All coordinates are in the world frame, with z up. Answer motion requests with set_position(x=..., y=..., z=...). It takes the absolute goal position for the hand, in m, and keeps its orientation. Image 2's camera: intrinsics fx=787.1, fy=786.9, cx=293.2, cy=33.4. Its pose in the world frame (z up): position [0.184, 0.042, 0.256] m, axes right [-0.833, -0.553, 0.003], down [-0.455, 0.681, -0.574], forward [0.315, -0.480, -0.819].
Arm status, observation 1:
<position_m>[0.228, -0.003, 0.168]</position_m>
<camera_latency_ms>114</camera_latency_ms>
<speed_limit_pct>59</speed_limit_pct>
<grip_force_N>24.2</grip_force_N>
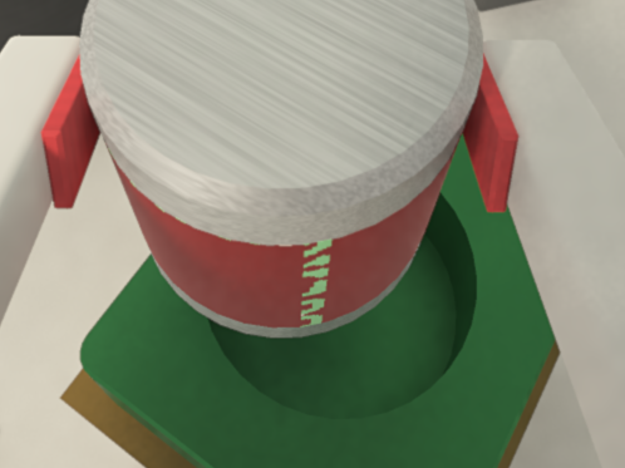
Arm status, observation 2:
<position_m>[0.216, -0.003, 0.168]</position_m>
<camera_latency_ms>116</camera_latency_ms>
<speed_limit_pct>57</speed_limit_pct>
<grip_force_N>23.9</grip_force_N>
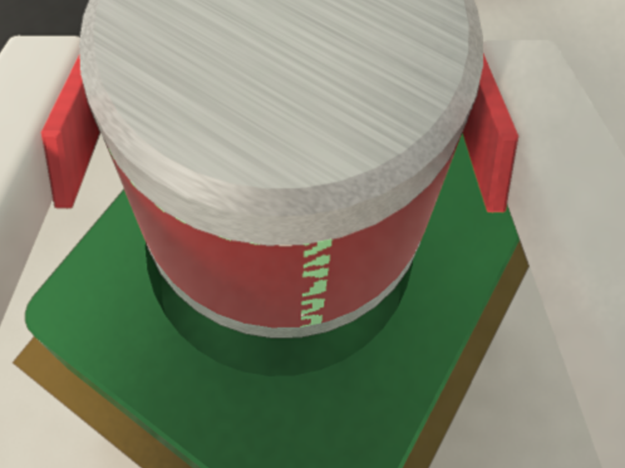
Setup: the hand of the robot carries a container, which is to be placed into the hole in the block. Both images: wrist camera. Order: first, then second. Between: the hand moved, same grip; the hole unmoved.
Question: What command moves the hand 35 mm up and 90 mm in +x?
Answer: set_position(x=0.306, y=-0.003, z=0.203)
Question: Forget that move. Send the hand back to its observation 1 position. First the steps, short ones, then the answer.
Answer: Now at [0.216, -0.003, 0.168]
Move by [0.012, 0.000, 0.000]
x: 0.216 + 0.012 = 0.228
y: -0.003 + 0.000 = -0.003
z: 0.168 + 0.000 = 0.168
Answer: set_position(x=0.228, y=-0.003, z=0.168)
